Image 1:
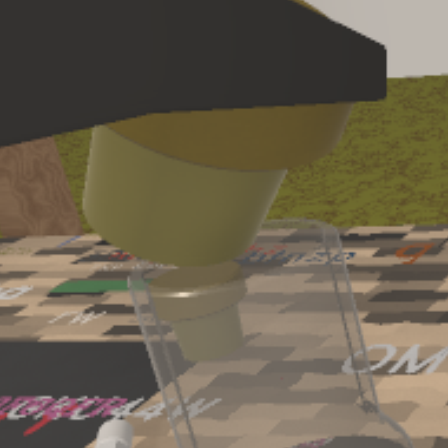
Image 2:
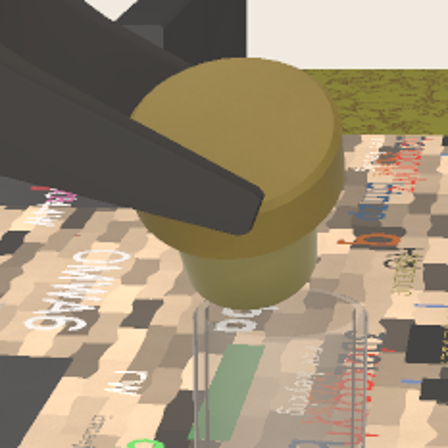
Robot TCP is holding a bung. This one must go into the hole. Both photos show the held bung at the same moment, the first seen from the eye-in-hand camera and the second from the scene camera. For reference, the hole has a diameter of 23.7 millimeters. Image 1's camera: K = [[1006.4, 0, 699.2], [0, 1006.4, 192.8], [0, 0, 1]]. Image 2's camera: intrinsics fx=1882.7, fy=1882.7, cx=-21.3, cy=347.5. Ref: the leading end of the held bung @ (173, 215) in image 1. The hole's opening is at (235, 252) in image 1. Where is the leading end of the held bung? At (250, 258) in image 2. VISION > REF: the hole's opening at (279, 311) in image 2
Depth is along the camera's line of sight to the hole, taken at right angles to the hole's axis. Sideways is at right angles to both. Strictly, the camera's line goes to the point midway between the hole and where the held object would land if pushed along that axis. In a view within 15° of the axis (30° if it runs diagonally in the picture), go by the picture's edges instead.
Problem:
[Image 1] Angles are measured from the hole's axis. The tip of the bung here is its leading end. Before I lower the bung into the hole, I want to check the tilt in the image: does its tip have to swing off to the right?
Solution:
Yes
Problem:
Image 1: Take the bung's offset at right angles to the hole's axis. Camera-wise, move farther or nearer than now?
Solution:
Farther
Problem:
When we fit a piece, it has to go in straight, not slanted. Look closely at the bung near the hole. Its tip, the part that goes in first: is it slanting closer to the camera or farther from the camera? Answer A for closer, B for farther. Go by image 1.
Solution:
B
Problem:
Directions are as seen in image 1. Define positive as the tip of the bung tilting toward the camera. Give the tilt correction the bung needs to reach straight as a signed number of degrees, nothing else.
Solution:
25
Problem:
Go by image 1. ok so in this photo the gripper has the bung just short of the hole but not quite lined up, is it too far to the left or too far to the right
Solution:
too far to the left
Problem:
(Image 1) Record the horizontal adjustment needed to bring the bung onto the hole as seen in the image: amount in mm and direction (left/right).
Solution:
6 mm right
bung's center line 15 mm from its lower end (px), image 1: (201, 122)
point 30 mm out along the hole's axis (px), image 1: (177, 38)
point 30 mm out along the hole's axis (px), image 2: (280, 126)
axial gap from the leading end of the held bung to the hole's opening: 0.8 cm
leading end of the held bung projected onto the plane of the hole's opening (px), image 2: (250, 303)
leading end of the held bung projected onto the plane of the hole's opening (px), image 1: (188, 267)
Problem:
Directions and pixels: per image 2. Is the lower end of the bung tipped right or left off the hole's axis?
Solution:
right
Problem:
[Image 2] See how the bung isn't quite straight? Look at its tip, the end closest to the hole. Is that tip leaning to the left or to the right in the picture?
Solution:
Right
